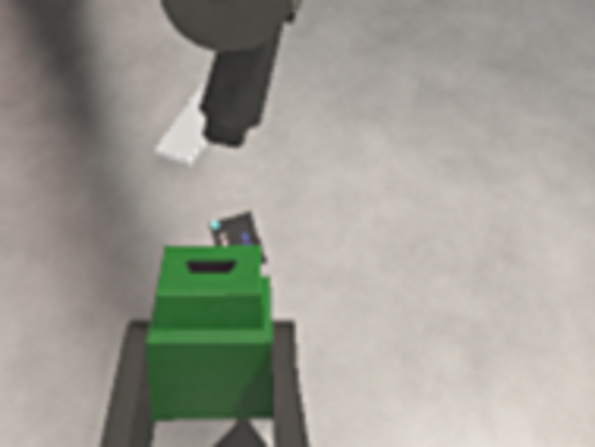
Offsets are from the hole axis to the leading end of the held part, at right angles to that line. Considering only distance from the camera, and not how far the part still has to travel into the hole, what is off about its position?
It is too far from the camera
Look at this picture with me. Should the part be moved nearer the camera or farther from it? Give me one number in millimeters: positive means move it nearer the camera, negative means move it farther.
+13.7 mm
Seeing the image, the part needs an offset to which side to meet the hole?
The left
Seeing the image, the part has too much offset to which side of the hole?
The right
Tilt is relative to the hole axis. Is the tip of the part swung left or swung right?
It's swung left.
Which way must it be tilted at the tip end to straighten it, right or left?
right
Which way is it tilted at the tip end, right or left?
left
